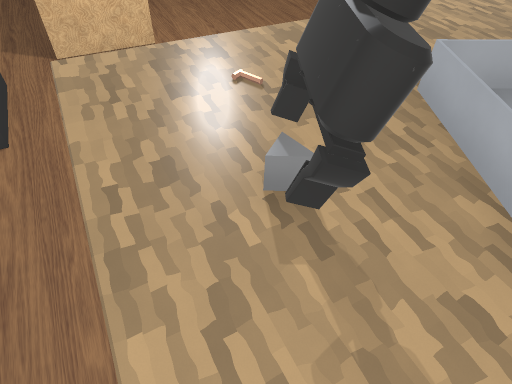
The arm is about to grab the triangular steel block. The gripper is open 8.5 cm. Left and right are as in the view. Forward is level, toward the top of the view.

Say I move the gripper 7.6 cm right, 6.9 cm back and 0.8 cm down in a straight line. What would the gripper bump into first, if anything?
Nothing
